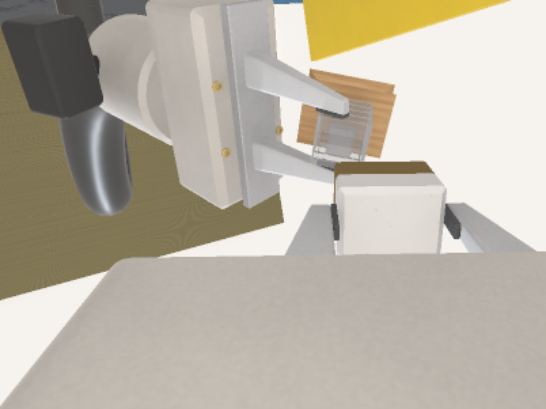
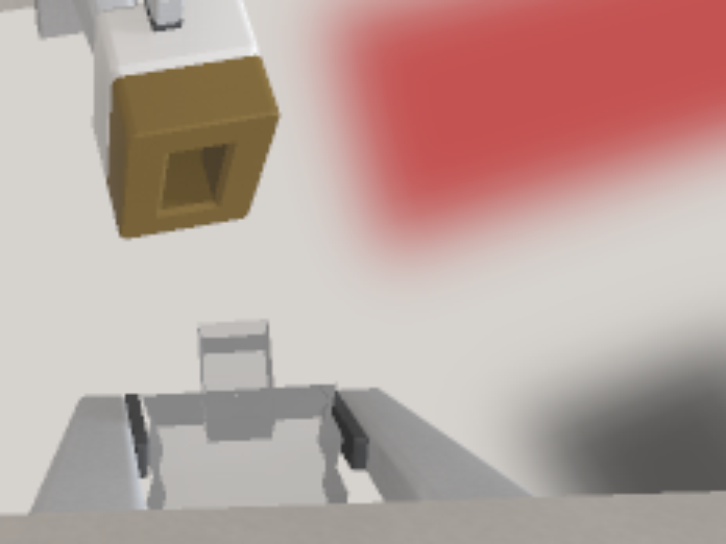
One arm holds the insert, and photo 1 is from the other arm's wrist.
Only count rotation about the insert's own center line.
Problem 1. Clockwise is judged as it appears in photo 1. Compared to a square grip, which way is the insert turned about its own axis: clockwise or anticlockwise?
clockwise

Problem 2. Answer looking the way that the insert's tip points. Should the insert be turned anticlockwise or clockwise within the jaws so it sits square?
clockwise
